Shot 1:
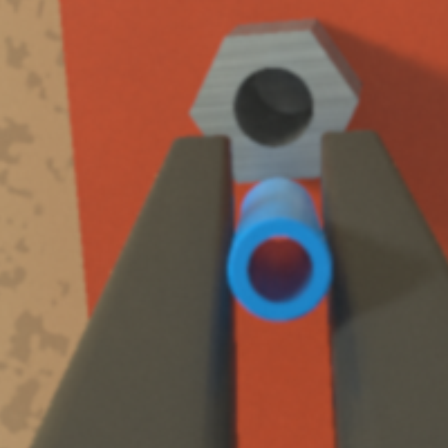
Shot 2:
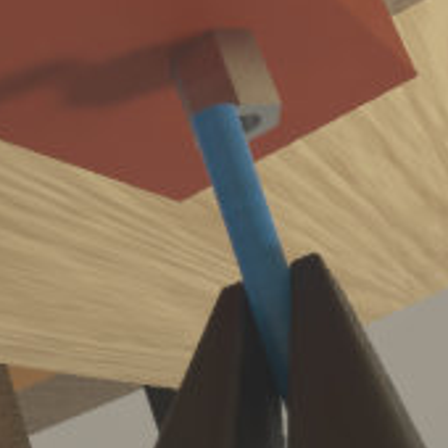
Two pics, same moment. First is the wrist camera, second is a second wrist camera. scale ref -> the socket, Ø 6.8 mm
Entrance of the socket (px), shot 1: [273, 107]
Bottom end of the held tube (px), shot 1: [278, 215]
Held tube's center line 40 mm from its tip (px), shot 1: [279, 260]
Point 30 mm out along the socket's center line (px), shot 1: [243, 159]
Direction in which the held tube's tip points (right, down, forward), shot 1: [0.01, 0.05, 1.00]
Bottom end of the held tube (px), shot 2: [212, 113]
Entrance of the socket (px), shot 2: [238, 126]
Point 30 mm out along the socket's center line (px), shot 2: [313, 321]
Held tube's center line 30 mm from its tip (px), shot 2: [283, 326]
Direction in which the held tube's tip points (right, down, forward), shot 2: [-0.31, -0.92, 0.23]
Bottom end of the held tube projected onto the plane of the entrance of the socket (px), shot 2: [211, 110]
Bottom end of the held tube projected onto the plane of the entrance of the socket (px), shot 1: [278, 214]

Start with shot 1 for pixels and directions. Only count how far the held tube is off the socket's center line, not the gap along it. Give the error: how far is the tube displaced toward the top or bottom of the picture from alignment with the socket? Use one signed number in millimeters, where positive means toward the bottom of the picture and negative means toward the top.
+9.0 mm

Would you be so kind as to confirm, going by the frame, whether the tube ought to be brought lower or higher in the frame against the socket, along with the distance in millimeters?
Higher, 9.0 mm

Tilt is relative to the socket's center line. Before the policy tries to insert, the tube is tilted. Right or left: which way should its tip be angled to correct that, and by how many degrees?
Right, 4 degrees

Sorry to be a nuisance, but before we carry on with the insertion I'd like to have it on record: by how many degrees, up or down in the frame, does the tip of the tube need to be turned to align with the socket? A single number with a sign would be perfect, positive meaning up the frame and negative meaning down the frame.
+6°

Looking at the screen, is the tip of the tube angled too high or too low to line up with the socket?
Too low

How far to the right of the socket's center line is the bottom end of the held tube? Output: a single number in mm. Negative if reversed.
0.5

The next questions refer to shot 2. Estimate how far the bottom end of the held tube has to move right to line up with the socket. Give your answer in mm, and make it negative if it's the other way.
2.7

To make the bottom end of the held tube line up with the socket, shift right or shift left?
Right

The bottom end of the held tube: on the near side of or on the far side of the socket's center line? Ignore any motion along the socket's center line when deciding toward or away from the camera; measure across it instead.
Near side
